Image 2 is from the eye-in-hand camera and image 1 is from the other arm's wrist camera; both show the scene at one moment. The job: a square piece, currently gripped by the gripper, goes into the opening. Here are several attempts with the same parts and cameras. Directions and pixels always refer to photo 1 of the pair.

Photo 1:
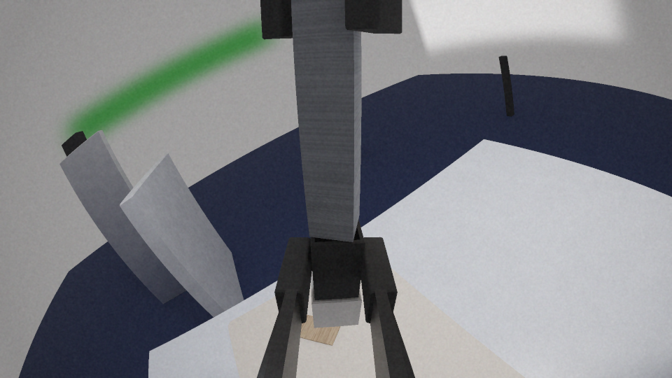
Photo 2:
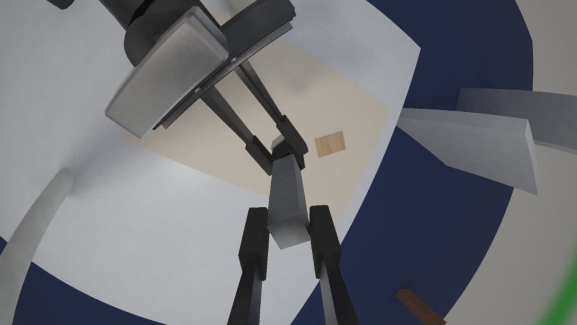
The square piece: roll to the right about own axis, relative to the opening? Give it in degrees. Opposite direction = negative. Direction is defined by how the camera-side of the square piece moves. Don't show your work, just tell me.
-17
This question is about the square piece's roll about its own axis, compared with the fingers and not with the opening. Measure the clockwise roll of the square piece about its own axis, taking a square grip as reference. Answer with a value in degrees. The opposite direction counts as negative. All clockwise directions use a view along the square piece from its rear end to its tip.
-21
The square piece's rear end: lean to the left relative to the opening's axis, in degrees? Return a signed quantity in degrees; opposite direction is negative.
2
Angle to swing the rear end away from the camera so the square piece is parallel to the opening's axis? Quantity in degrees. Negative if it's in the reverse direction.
0
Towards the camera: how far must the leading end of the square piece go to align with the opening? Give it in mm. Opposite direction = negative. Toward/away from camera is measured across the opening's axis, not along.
0.0
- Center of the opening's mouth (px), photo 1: (335, 226)
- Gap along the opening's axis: 0.5 mm

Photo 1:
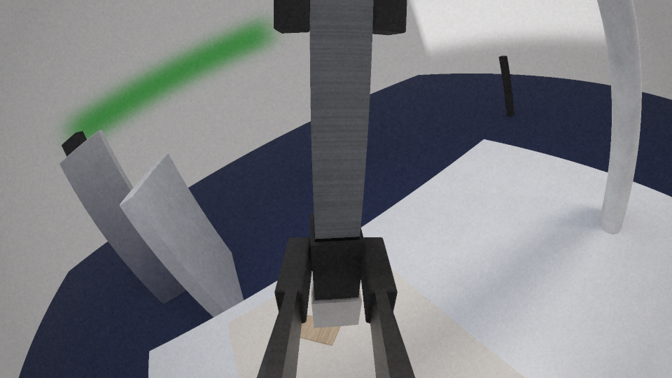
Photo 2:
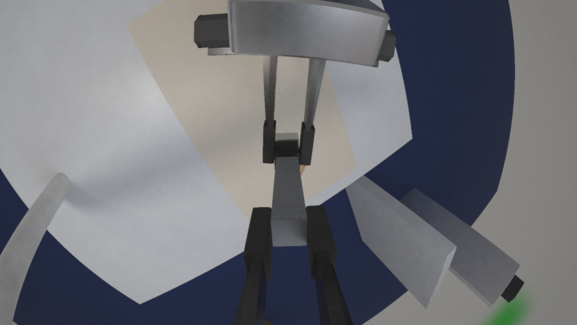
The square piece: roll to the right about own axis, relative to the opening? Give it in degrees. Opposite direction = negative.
0
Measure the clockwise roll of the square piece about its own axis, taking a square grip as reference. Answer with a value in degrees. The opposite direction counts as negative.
0
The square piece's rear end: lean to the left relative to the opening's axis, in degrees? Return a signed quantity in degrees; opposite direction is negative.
0
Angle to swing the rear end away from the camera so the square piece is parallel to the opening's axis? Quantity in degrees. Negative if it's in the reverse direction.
0
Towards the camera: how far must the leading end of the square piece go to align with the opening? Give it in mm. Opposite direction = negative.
0.0
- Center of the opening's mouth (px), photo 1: (335, 226)
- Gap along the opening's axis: 1.4 mm

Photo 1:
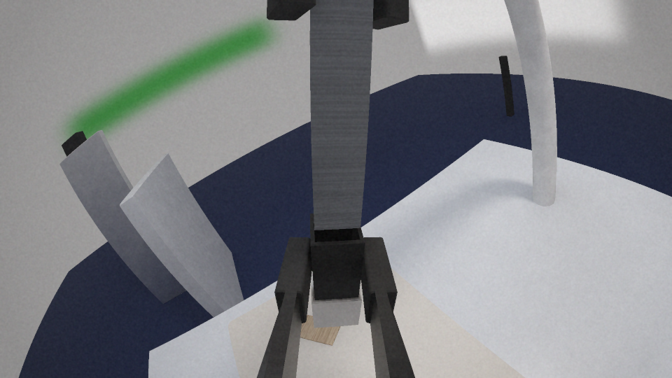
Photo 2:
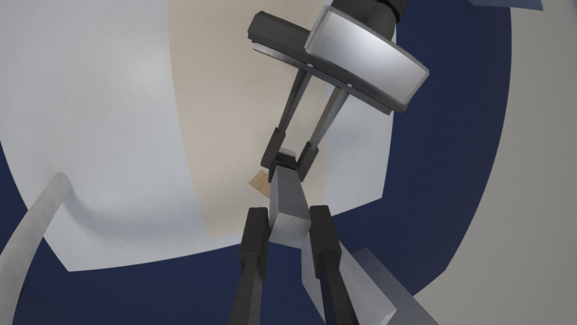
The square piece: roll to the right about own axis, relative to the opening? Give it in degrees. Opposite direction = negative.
0
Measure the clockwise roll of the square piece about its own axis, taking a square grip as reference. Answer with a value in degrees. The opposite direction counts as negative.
20
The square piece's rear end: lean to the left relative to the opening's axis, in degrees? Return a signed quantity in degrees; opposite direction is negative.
0
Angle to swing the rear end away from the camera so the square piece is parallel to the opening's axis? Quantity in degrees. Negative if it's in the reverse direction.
0
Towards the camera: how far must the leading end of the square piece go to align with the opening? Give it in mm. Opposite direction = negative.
0.0
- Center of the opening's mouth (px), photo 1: (335, 226)
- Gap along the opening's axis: 5.6 mm

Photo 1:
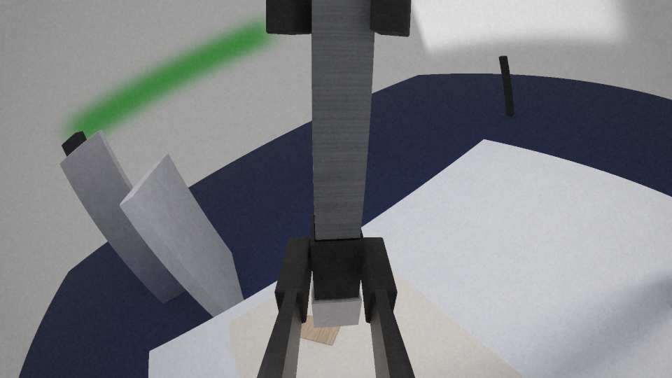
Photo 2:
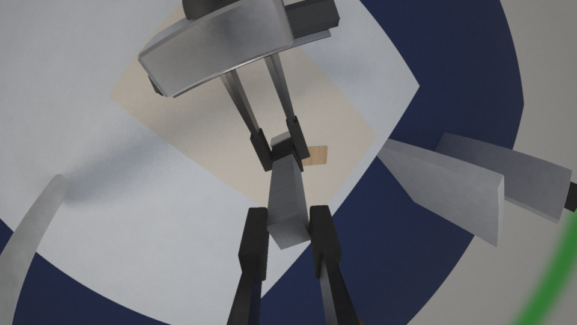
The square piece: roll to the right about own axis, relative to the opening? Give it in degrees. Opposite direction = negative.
0
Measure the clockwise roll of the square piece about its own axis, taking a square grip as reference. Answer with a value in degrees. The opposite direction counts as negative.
-23
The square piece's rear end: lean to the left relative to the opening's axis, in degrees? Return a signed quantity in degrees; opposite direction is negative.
0
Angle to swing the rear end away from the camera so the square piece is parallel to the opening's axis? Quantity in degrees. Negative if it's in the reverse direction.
0
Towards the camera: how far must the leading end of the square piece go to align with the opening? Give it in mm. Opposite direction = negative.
-0.1
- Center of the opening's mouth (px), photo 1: (335, 226)
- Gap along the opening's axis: 1.0 mm
